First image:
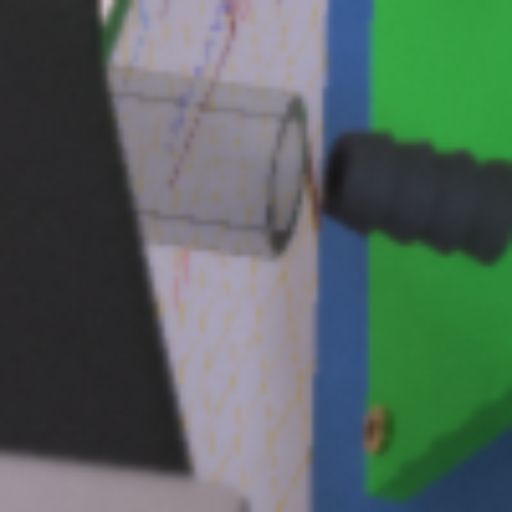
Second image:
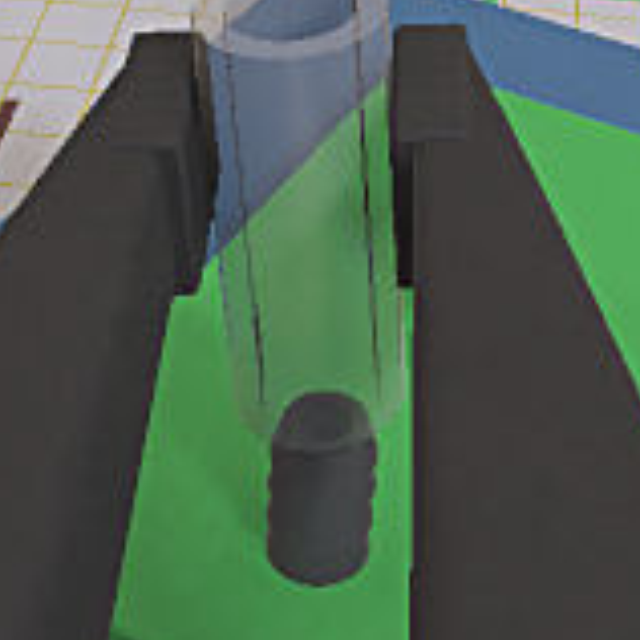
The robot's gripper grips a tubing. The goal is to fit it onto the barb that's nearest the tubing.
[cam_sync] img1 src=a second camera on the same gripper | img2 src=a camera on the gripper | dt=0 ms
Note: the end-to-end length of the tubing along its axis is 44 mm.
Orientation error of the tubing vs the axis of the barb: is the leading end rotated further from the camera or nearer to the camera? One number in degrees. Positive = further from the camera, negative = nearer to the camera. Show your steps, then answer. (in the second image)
If it were straight, the tubing would be seen about 47° from end-on
It's seen about 48° from end-on
Its tail end leans 48 - 47 = 1° further from the camera, so its leading end points nearer to the camera
So: -1
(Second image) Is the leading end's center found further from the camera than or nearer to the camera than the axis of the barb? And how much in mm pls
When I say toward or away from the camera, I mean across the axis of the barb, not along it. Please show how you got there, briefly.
The second image: leading end at [320, 390], barb at [326, 420]
The first image: leading end at [286, 176], barb at [336, 173]
Let g be the gap along the axis, d the offset away from the second image's camera, and s the offset to the right in the second image
s ≈ -0.8 mm
In the second image it looks 2.8 mm out along the axis: 0.72 g + 0.7 d = 2.8
In the first image it looks 4.7 mm out along the axis: 0.95 g + 0.26 d - 0.17 s = 4.7
Solving: g = 5.2 mm, d = -1.3 mm
So: nearer, 1.3 mm
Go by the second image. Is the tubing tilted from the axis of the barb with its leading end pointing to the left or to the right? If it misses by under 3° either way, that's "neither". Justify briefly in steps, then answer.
Leading end at [320, 390]
30 mm back along its center line: [300, 138]
If it were straight, that would be at [337, 140]
The difference has a component of 37.6 px to the left
At about 11.14 px/mm, that's 37.6 / 11.14 = 3.4 mm
Its tail end leans asin(3.4 / 30) = 7° that way, so its leading end points to the right
So: right
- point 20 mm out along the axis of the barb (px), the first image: [148, 128]
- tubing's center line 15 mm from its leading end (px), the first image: [140, 154]
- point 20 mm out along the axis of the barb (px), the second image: [337, 264]
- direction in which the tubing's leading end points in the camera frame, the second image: [0.03, 0.87, 0.49]
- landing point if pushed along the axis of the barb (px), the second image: [317, 429]
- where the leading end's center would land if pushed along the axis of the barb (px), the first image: [335, 187]
